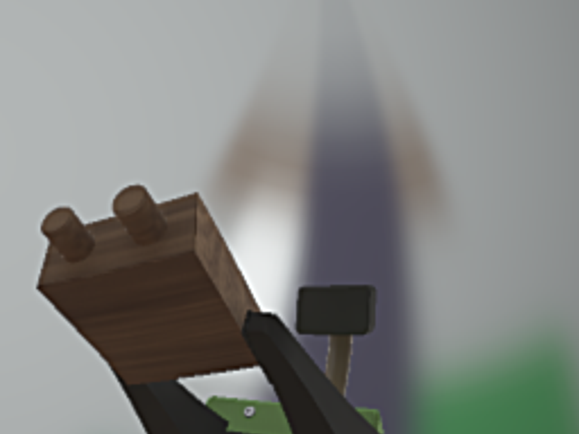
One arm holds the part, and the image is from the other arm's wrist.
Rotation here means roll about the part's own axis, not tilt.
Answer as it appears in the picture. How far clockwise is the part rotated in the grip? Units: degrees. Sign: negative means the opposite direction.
-14
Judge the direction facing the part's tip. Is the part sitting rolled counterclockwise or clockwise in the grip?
counterclockwise
